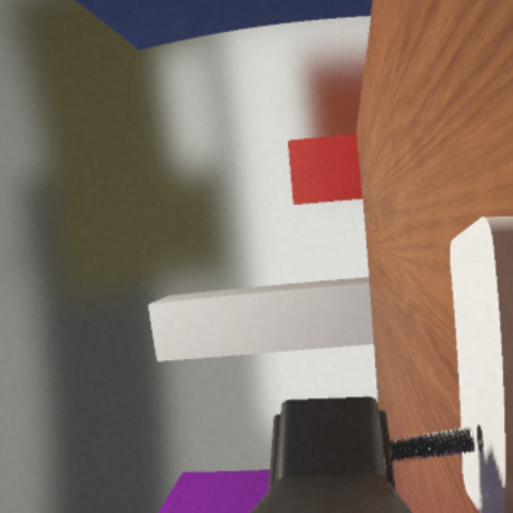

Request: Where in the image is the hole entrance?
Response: [479, 438]
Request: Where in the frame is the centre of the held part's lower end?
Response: [472, 439]
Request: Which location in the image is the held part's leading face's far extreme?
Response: [470, 439]
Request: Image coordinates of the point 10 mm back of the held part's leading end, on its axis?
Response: [416, 447]
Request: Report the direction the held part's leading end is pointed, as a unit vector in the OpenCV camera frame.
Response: [0.99, -0.13, -0.08]
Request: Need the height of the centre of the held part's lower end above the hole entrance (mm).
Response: 1
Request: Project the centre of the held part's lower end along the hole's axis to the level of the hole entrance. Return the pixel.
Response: [479, 438]
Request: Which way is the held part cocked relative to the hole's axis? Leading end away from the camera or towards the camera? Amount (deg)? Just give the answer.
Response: 3° towards
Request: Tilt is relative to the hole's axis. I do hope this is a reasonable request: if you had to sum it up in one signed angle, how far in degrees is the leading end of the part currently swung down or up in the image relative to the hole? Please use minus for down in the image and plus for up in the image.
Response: +2°
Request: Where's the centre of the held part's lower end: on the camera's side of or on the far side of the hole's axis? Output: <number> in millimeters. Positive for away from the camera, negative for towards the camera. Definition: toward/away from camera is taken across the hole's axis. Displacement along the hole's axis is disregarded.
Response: 0
